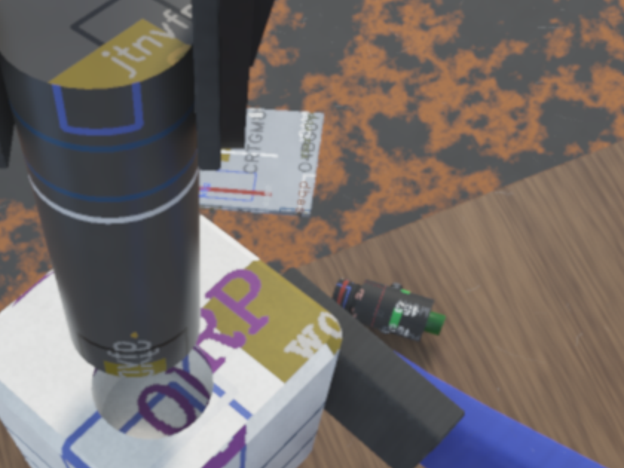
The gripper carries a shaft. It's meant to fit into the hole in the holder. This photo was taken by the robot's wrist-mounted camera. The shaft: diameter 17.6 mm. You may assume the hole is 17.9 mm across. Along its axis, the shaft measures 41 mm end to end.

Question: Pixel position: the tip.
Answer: (134, 322)
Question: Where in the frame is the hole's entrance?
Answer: (152, 383)
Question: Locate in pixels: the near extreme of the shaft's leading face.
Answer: (145, 376)
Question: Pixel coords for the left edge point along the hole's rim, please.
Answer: (91, 394)
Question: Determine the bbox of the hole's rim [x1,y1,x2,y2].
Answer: [91, 330, 213, 438]
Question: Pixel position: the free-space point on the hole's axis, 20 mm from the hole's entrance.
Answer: (137, 304)
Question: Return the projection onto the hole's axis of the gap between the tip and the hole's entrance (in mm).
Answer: 11.3 mm
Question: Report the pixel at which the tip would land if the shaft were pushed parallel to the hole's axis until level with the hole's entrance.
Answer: (143, 365)
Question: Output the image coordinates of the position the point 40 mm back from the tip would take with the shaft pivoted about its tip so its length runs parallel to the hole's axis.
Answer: (82, 59)
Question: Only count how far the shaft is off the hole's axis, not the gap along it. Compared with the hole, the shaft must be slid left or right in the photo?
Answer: Right
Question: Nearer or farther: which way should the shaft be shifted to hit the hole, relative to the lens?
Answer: Nearer
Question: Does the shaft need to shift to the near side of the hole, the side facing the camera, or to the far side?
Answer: near
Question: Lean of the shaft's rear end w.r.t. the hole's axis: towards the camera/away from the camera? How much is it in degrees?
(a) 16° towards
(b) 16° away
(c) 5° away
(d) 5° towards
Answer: c
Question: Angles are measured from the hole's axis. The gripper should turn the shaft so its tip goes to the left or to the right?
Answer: So the tip goes to the right.
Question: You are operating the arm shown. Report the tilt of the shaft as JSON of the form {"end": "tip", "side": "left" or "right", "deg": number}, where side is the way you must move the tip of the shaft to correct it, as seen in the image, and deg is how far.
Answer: {"end": "tip", "side": "right", "deg": 2}
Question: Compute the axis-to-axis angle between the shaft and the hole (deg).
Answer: 6°
